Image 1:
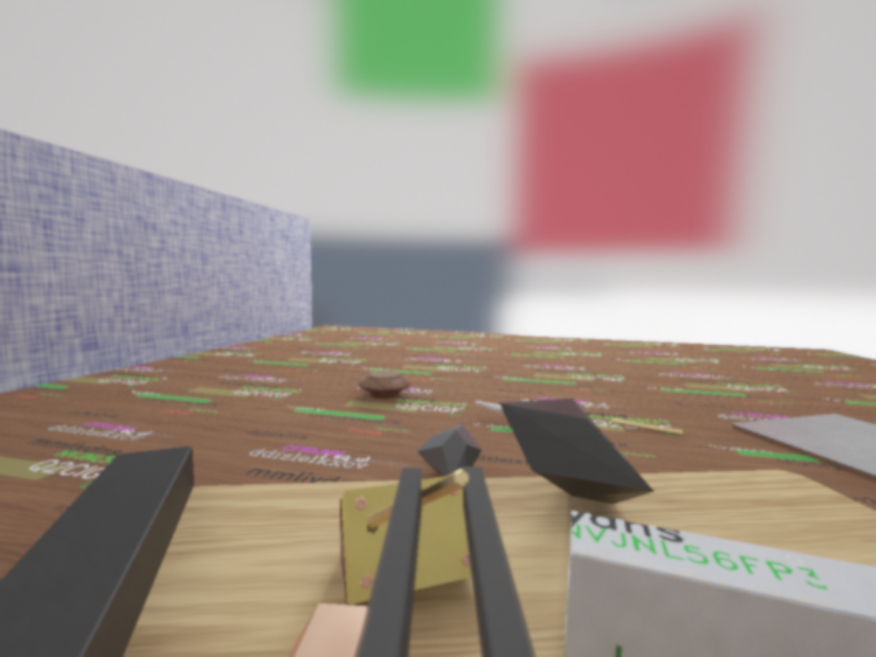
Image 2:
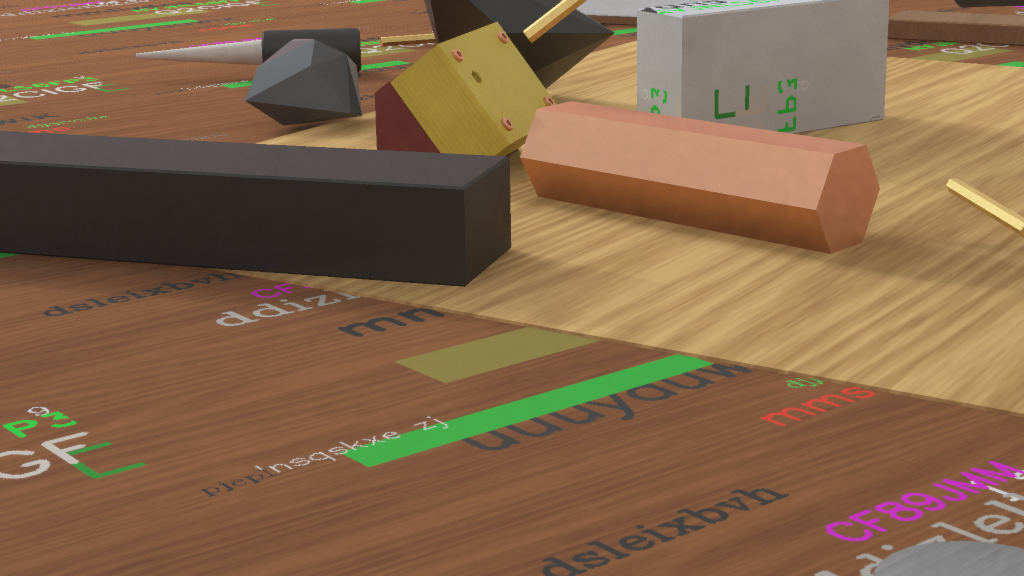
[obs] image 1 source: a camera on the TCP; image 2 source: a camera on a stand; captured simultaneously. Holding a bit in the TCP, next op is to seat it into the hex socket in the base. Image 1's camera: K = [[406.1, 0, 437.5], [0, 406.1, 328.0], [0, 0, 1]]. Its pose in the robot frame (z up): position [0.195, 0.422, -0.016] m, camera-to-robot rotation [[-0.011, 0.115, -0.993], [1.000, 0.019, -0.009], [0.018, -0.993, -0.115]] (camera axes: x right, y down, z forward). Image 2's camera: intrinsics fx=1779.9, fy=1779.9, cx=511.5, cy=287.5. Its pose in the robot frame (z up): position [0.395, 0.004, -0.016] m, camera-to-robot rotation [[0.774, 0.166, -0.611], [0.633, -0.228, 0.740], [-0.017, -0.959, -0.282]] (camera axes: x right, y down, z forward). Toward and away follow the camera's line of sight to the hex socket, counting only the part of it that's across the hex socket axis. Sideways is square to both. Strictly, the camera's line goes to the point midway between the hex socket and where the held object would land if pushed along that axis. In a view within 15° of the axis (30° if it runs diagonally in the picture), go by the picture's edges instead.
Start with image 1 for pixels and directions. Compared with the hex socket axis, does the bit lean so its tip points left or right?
left
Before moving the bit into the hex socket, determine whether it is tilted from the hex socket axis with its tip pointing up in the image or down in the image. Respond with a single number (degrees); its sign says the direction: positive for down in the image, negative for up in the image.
4
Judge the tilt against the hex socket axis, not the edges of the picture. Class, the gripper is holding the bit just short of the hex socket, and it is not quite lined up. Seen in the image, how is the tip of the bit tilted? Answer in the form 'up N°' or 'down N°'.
down 4°
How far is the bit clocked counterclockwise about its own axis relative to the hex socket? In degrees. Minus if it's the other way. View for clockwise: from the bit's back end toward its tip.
-9
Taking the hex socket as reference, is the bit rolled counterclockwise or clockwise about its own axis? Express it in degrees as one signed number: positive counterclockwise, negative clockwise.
-9
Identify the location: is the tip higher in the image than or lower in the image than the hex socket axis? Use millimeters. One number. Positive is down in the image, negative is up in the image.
0.6
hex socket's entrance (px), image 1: (372, 526)
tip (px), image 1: (372, 520)
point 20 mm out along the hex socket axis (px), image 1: (380, 519)
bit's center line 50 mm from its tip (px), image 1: (457, 480)
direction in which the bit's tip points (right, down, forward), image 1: [-0.51, 0.51, 0.69]
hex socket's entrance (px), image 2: (477, 77)
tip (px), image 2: (527, 37)
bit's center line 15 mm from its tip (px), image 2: (568, 5)
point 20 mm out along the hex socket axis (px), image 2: (527, 37)
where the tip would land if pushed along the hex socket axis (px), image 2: (473, 79)
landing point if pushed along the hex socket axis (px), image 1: (365, 528)
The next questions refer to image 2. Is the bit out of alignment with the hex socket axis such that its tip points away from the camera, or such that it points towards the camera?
towards
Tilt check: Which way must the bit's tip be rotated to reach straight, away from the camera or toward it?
The tip must be rotated 16° away from the camera.
